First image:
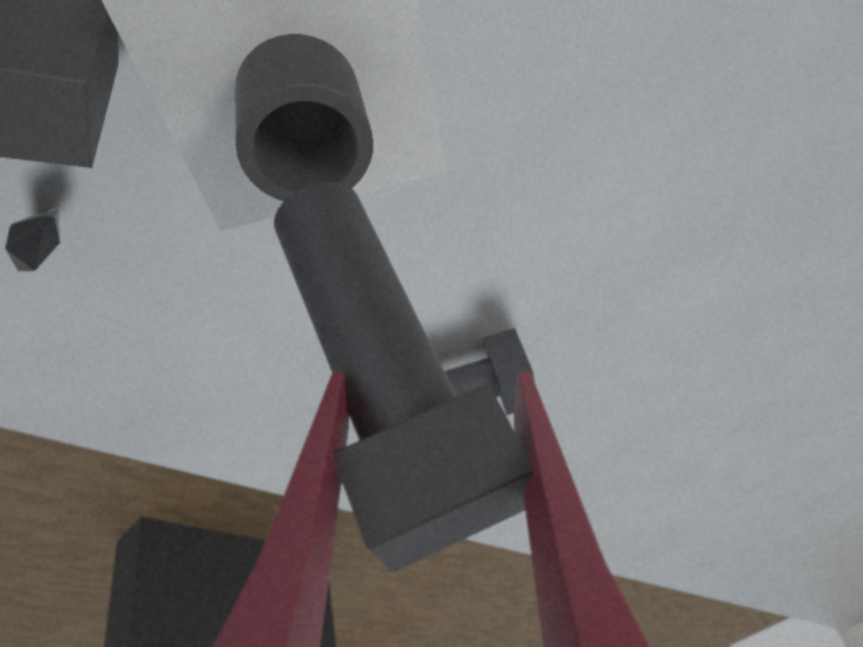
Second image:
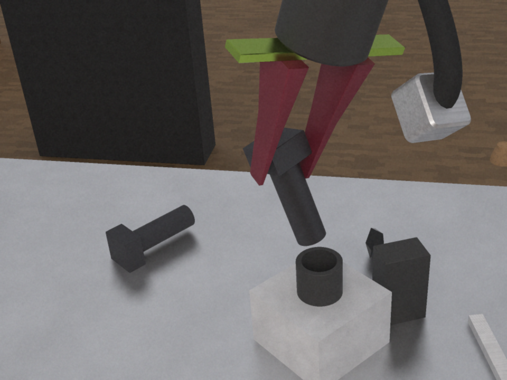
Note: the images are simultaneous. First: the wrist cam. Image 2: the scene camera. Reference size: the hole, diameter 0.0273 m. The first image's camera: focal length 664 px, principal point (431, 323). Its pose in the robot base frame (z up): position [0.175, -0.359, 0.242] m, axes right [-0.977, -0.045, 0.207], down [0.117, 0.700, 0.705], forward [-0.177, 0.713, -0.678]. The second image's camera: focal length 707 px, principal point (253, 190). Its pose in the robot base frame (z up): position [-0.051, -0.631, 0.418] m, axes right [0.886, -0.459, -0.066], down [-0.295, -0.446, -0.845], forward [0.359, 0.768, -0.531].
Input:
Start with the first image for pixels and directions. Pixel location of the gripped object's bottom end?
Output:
(317, 215)

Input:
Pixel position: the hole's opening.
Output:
(306, 149)

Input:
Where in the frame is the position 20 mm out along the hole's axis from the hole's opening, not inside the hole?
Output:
(313, 192)

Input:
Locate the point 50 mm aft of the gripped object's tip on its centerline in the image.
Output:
(390, 377)

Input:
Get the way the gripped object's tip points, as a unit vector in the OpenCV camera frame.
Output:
[-0.40, -0.80, 0.45]

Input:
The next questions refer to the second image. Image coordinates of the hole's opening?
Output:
(319, 260)

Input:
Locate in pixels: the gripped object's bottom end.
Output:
(311, 237)

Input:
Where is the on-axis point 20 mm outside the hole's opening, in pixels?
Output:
(318, 239)

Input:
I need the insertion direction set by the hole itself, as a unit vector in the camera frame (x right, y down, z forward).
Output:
[0.07, 0.84, 0.53]

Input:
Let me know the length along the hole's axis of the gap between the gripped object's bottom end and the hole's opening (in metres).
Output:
0.017 m

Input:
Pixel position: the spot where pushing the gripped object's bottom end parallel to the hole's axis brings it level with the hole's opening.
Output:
(312, 254)

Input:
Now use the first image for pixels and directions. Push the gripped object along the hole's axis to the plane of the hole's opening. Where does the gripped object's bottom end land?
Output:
(312, 178)

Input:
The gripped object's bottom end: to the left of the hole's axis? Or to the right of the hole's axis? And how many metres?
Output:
0.000 m

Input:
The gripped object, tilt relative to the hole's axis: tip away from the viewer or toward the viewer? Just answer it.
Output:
toward

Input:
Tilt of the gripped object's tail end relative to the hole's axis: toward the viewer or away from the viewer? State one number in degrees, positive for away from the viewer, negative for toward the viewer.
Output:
13

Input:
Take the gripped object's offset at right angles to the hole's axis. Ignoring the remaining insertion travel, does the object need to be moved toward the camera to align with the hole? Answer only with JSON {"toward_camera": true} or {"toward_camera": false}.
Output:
{"toward_camera": true}

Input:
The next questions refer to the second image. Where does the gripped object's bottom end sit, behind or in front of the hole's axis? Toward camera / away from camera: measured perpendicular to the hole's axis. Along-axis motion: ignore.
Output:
behind

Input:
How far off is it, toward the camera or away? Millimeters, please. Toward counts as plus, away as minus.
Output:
-7 mm
